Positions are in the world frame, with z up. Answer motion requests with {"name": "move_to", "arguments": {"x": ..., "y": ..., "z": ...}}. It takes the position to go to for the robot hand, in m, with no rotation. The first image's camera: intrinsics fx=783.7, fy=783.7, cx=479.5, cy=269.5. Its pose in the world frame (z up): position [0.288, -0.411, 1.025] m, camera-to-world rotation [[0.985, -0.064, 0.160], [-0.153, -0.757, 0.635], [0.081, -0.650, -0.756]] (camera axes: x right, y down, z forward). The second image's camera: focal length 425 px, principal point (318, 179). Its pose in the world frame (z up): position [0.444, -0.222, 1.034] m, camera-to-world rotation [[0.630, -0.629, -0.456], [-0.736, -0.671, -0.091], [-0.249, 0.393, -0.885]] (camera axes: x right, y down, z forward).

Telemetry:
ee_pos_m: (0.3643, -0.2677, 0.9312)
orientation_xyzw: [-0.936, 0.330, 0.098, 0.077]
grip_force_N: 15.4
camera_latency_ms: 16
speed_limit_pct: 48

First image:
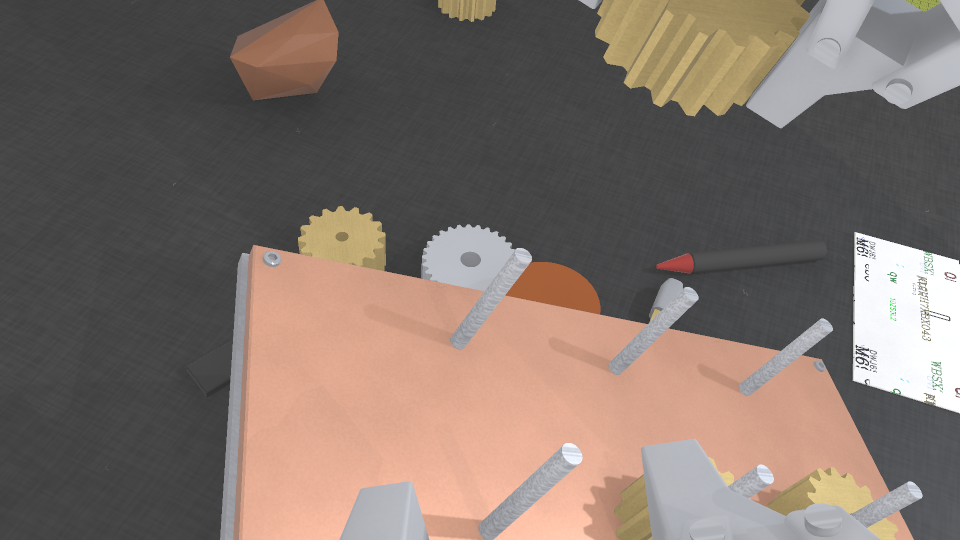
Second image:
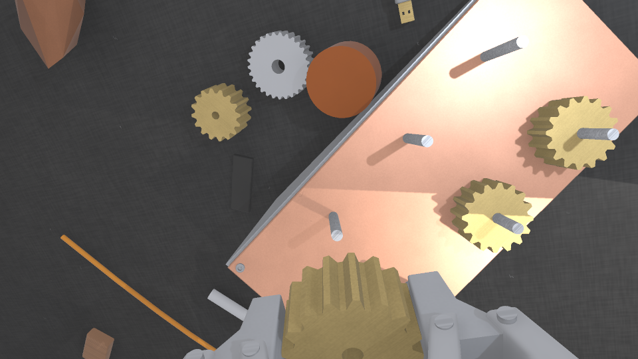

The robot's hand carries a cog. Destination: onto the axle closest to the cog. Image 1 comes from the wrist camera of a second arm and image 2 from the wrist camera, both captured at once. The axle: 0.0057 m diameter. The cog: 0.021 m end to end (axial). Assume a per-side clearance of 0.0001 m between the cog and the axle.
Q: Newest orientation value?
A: [-0.936, 0.330, 0.098, 0.077]
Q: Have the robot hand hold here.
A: {"name": "move_to", "arguments": {"x": 0.3643, "y": -0.2677, "z": 0.9312}}
